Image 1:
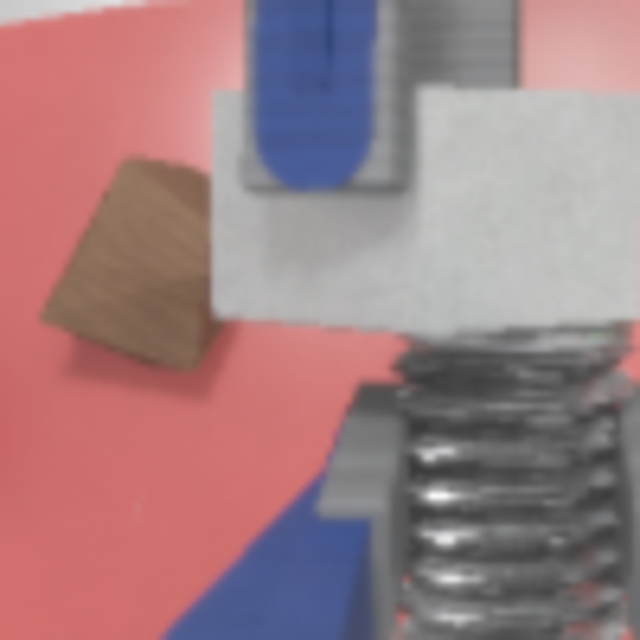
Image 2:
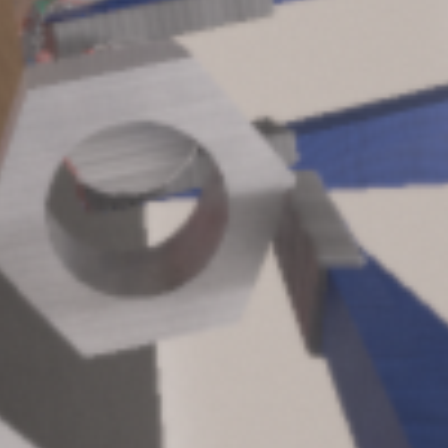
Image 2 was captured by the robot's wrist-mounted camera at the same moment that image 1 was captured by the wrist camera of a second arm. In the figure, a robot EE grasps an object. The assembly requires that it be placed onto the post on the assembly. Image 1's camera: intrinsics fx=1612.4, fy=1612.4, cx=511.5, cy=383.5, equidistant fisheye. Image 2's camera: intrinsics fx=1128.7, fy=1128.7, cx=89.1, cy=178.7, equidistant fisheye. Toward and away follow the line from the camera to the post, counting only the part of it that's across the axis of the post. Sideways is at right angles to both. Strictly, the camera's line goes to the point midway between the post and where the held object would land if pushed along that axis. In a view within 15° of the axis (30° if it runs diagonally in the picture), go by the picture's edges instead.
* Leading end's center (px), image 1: [432, 306]
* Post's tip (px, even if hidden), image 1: [512, 313]
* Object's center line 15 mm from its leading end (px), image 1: [433, 149]
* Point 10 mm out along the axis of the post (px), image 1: [512, 207]
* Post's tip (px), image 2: [129, 122]
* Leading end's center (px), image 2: [122, 174]
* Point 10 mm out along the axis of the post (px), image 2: [137, 137]
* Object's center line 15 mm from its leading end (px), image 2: [133, 201]
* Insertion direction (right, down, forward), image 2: [-0.08, -0.26, 0.96]
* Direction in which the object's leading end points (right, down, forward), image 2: [-0.07, -0.25, 0.96]
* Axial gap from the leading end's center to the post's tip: 0.4 mm
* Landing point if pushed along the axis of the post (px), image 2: [122, 173]
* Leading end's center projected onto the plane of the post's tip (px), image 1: [432, 310]
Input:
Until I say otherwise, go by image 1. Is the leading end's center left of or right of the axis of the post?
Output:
Left
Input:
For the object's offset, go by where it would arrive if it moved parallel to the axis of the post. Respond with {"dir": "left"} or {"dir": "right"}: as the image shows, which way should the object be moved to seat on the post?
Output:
{"dir": "right"}
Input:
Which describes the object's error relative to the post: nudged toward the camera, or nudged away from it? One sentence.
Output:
It's nudged away from the camera.
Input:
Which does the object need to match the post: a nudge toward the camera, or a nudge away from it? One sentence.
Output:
It needs a nudge toward the camera.
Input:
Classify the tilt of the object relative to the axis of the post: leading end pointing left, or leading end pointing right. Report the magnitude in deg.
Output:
0.6° left
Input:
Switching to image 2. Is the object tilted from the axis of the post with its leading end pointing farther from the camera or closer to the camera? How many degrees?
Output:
0.7° farther
